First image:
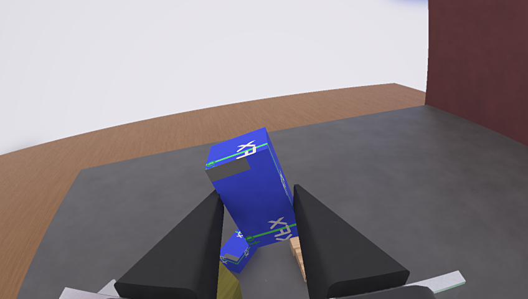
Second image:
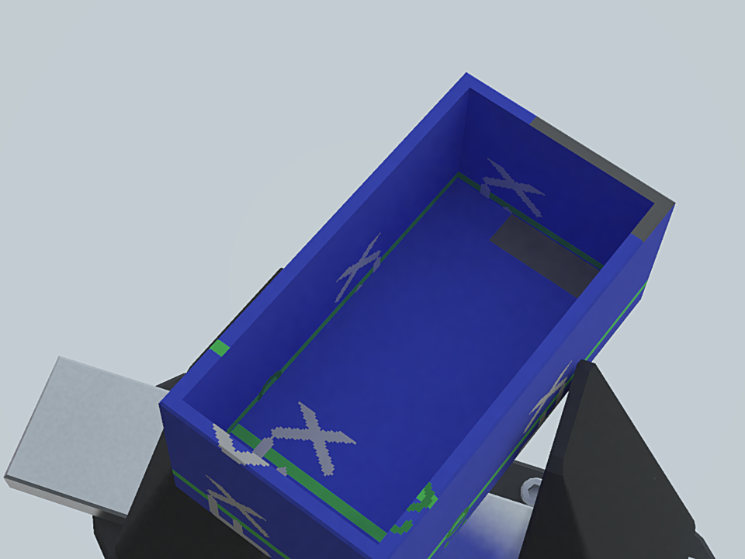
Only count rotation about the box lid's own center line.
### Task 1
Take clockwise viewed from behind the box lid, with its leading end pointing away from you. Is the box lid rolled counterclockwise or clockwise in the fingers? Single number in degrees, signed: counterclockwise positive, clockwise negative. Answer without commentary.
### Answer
19.0
